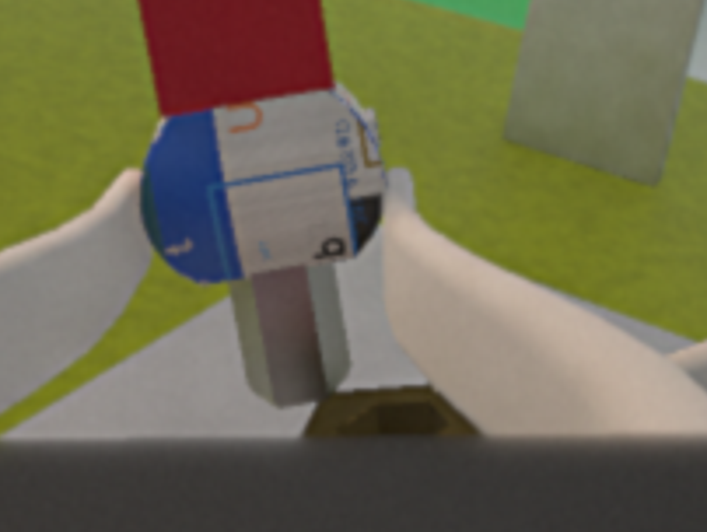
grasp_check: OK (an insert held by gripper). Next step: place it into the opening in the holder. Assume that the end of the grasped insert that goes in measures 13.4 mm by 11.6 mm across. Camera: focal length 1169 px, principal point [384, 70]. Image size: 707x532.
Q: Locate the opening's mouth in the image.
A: [393, 425]

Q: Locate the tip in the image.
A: [301, 386]

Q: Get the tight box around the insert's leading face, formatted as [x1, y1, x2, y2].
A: [258, 366, 344, 408]

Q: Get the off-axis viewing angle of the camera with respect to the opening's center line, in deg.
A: 63

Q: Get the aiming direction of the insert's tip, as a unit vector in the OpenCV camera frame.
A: [0.15, 0.97, 0.19]

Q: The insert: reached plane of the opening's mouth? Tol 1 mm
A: yes

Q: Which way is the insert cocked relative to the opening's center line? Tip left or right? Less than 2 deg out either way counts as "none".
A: none

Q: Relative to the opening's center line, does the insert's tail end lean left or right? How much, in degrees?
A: 1 deg right

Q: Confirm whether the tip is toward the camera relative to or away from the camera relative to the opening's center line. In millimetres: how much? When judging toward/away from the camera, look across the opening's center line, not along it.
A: 14.0 mm away

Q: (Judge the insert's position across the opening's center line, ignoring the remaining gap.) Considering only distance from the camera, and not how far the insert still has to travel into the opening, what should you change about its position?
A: Move it closer to the camera

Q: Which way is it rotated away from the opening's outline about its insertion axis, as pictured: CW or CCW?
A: CCW

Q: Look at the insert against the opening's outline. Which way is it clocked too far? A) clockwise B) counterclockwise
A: B

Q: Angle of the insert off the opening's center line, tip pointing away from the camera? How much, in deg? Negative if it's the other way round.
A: +1
